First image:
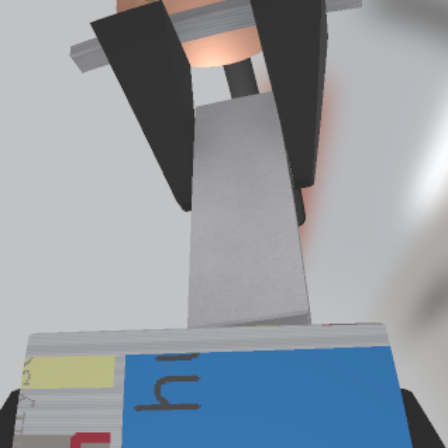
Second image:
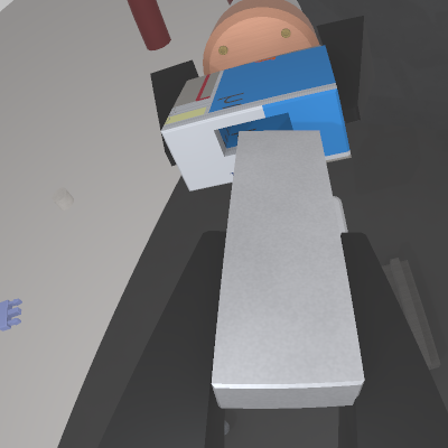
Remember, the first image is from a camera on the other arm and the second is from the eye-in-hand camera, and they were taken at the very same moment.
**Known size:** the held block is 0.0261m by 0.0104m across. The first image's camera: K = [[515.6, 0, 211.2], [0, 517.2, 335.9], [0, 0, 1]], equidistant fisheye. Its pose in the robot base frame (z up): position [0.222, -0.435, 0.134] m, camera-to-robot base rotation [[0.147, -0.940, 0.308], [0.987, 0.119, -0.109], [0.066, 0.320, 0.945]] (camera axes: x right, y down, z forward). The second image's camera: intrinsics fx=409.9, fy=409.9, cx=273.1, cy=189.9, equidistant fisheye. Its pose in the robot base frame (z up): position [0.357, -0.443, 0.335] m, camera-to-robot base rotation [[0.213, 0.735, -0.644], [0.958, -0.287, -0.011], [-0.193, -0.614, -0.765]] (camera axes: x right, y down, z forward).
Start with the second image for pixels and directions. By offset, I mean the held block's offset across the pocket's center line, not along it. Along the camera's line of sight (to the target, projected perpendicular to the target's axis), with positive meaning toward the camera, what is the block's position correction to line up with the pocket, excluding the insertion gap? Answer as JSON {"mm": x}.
{"mm": -3.3}
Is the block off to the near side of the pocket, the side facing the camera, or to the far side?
near
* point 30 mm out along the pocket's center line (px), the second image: (248, 186)
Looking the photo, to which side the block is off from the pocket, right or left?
Right
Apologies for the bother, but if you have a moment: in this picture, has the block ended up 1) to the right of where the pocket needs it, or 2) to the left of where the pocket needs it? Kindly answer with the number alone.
1
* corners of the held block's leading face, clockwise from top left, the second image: (240, 131), (317, 130), (316, 154), (242, 155)
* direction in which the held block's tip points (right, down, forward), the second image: [-0.01, -0.61, 0.79]
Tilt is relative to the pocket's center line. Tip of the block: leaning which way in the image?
Left
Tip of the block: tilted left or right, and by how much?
Left by 2°
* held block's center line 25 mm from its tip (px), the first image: (247, 247)
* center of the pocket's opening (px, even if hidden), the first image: (211, 373)
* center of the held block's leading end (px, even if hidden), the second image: (279, 143)
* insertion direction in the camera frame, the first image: [0.04, 0.85, -0.53]
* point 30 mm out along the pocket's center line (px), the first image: (207, 262)
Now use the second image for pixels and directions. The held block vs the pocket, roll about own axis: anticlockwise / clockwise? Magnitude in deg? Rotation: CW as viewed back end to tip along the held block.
clockwise, 15 degrees
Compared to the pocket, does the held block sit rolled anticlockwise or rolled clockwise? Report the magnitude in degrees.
clockwise, 15 degrees
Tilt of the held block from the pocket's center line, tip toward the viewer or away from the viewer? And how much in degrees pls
away, 1 degree
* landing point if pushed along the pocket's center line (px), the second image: (279, 129)
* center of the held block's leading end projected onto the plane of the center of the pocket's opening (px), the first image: (255, 372)
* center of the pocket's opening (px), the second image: (255, 135)
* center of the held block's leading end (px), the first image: (251, 333)
